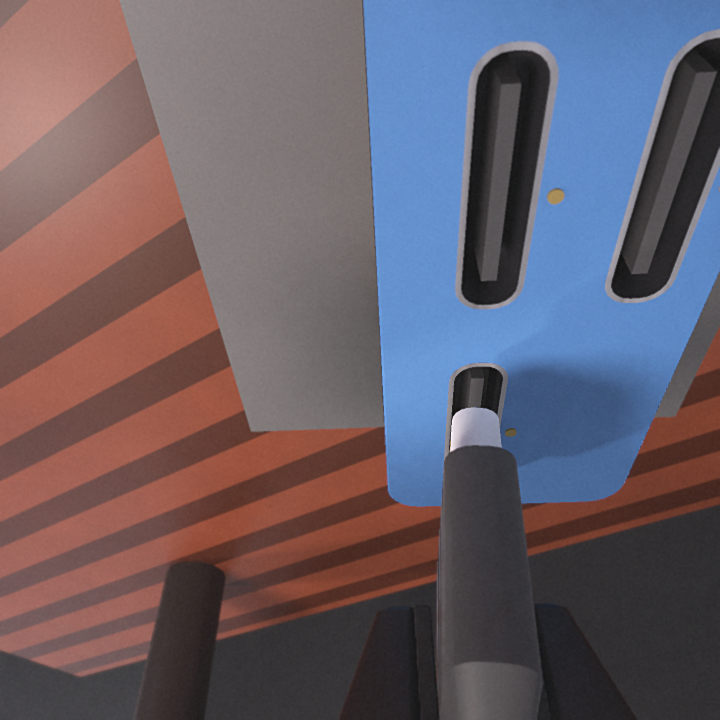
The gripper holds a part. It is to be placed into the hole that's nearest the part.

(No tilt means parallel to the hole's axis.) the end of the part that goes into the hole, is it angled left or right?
right
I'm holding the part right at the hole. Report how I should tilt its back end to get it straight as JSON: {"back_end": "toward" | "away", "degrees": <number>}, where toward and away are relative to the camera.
{"back_end": "away", "degrees": 5}
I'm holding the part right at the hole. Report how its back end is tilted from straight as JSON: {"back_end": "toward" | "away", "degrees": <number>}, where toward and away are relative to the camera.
{"back_end": "toward", "degrees": 5}
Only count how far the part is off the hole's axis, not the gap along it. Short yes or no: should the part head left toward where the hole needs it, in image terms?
No
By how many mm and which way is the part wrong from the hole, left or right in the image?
1.6 mm left
